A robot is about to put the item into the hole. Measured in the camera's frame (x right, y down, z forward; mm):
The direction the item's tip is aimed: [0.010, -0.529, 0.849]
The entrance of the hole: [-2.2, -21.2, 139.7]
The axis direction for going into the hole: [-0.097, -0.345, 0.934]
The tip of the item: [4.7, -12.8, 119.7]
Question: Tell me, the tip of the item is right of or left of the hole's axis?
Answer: right
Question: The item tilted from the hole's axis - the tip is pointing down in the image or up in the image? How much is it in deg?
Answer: up, 12°
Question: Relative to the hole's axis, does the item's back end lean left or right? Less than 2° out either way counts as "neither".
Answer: left
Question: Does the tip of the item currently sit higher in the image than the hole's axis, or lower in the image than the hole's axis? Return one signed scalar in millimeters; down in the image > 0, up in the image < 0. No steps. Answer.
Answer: 1
